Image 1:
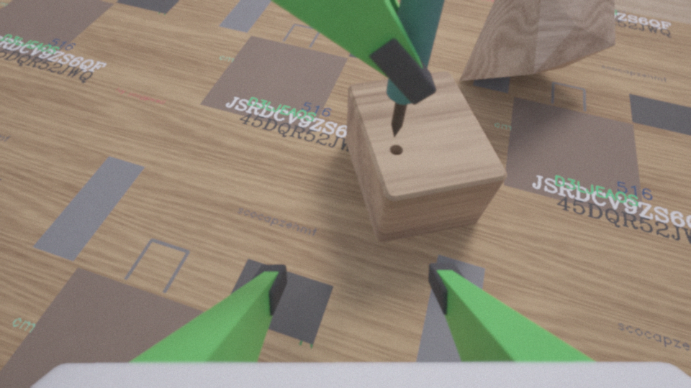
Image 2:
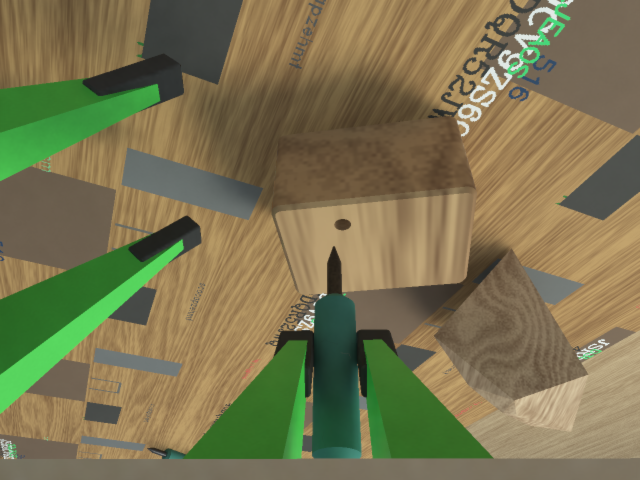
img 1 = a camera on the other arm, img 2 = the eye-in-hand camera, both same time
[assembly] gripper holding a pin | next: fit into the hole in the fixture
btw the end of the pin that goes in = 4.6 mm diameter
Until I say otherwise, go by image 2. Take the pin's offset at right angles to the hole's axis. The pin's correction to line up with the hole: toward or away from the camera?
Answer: Away

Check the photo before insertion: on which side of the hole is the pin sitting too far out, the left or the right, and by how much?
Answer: The left, 3.0 mm
